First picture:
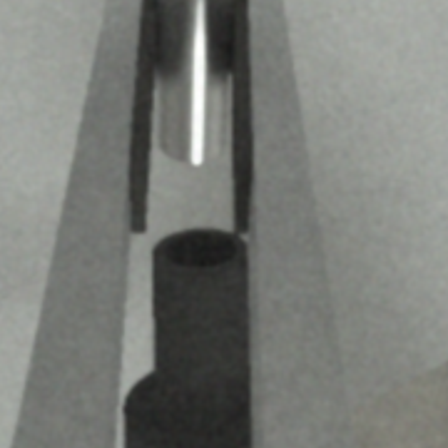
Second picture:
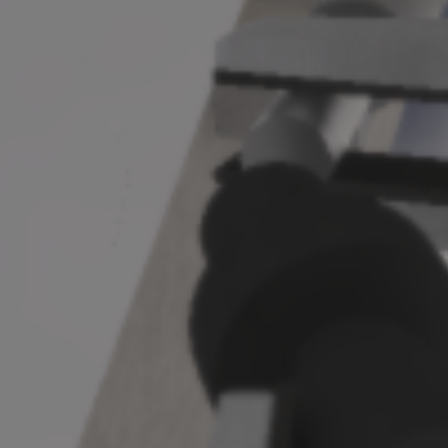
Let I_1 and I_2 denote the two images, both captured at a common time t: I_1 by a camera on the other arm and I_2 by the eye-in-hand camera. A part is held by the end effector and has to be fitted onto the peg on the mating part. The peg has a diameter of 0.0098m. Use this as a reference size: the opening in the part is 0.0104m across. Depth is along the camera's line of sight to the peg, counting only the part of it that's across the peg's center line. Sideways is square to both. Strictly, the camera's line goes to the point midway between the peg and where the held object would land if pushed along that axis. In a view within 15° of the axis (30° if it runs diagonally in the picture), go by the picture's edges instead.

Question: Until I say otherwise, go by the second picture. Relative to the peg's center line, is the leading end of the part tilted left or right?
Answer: Left
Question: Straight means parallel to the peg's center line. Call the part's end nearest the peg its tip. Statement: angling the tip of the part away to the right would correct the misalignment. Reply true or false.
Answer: true
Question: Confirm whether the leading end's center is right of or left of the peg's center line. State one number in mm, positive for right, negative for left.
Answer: 2
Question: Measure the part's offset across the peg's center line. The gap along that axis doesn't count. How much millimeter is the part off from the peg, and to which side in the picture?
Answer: 2 mm to the right
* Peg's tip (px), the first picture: (191, 137)
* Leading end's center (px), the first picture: (201, 249)
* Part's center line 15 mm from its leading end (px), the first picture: (202, 348)
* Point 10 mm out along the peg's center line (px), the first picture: (190, 192)
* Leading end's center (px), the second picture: (271, 230)
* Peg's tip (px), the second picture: (286, 160)
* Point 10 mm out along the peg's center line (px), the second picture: (269, 186)
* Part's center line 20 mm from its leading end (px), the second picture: (313, 303)
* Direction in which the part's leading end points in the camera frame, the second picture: [-0.30, -0.35, 0.89]
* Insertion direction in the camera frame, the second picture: [0.05, -0.32, 0.95]
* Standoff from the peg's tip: 19 mm
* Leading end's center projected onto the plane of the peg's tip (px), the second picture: (302, 177)
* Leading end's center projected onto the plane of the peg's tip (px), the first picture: (204, 146)
